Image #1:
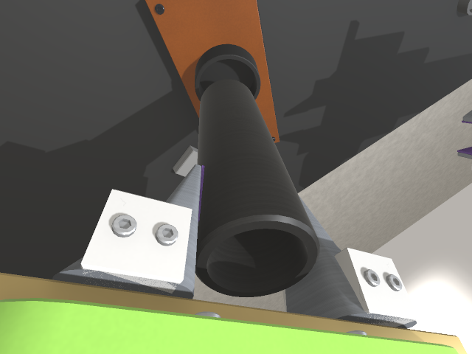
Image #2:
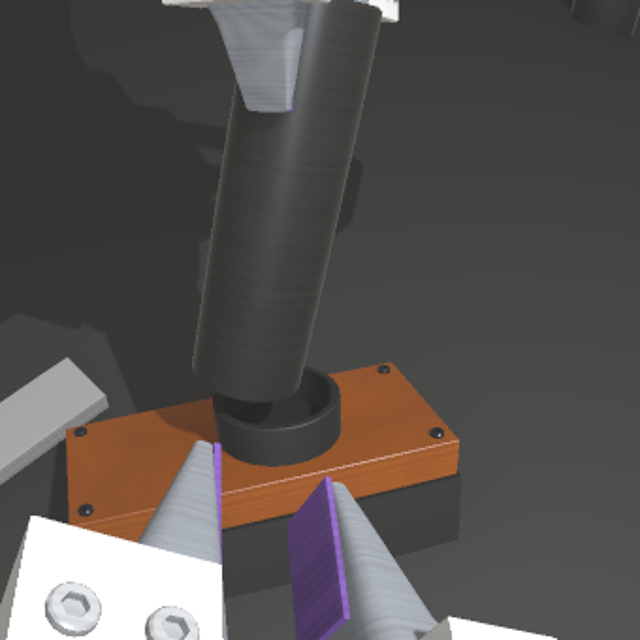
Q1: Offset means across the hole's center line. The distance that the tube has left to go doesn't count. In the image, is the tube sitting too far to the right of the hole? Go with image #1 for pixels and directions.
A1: No
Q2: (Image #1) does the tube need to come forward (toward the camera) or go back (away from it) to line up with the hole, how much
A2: forward, 9 mm
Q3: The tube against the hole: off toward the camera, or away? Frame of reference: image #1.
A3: away
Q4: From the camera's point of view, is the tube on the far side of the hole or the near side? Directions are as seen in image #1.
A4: The far side
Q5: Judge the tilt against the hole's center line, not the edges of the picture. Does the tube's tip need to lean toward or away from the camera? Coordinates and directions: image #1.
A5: It needs to lean toward the camera.
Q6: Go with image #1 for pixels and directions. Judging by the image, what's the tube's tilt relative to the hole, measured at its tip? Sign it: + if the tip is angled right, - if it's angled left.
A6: -2°
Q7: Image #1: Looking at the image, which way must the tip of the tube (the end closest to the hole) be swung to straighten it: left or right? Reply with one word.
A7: right
